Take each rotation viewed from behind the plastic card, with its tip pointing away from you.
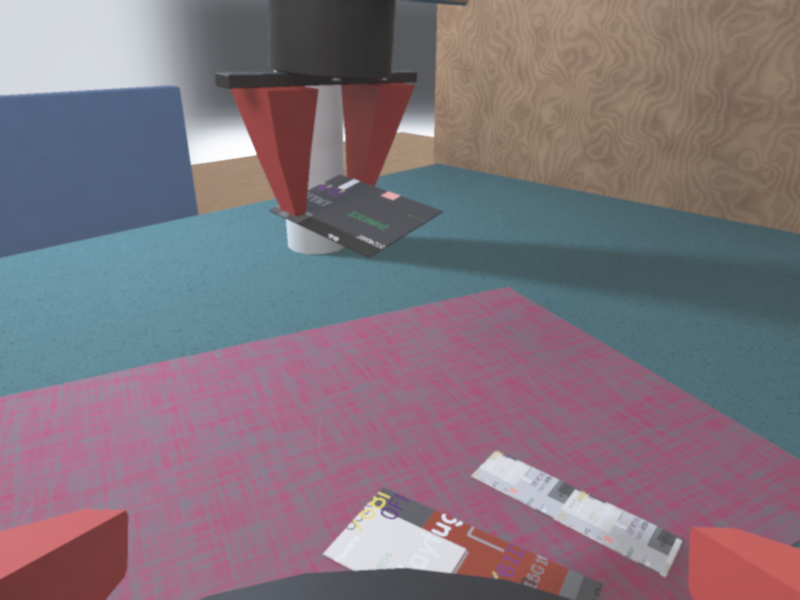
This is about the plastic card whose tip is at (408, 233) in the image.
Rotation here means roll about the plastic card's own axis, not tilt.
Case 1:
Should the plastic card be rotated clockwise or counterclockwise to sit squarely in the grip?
Counterclockwise
